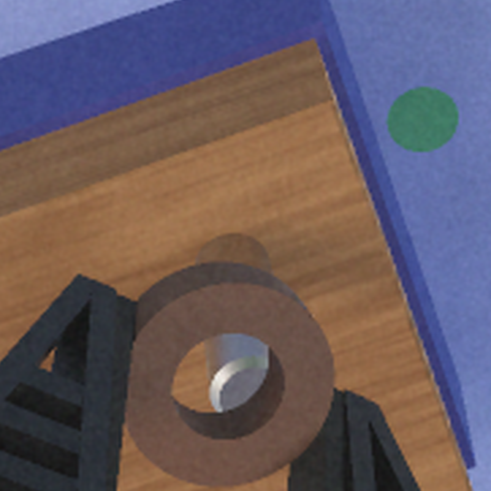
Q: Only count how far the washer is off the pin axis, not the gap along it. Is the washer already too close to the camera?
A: Yes

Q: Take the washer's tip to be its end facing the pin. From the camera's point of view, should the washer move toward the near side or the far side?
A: Toward the far side.

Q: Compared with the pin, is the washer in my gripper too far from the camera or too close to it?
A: It's too close to the camera.

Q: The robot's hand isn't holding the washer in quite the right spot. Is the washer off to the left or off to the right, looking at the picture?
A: It's off to the left.

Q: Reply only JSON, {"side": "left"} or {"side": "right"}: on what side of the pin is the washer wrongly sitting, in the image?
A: {"side": "left"}

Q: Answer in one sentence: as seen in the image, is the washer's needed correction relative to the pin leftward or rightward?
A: Its needed correction is rightward.

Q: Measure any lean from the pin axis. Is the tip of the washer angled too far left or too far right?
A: Too far left

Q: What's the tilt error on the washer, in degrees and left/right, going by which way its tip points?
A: 8.3° left

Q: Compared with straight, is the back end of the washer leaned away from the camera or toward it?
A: Toward the camera

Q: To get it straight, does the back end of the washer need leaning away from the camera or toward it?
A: Away from the camera

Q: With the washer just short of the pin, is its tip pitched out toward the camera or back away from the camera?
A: Back away from the camera
